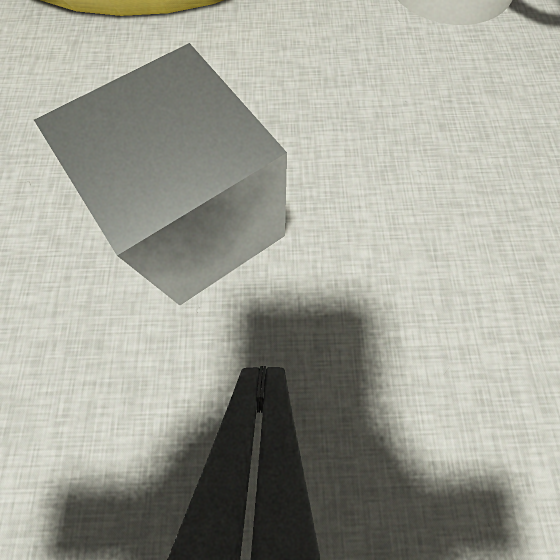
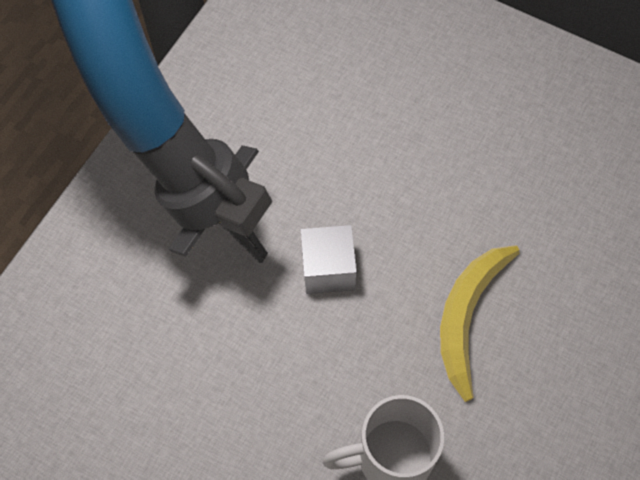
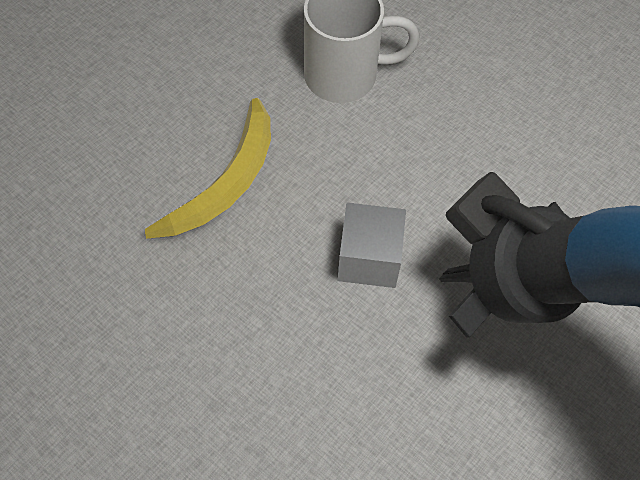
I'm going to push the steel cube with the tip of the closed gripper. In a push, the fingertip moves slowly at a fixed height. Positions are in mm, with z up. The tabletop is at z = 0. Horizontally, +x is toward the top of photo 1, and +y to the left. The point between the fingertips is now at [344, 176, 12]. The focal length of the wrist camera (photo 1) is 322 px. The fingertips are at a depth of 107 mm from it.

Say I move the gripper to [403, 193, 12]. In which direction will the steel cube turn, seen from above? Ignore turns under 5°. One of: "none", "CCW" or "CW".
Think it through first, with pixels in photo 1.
The push goes from [263, 372] to [221, 214].
In photo 1, it goes mostly up.
The center of mass is at [184, 189]. Projected to the push's height, it's at [193, 209].
The push's line passes right of the center of mass.
Pushing up, right of the center of mass, turns it counterclockwise.
Answer: CCW
